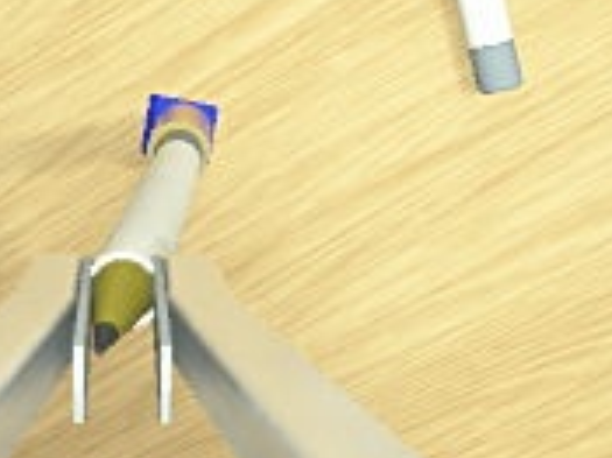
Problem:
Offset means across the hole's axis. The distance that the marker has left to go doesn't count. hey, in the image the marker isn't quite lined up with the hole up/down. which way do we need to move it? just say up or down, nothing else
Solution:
down

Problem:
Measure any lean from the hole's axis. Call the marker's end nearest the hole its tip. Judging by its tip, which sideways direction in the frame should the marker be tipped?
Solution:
Left
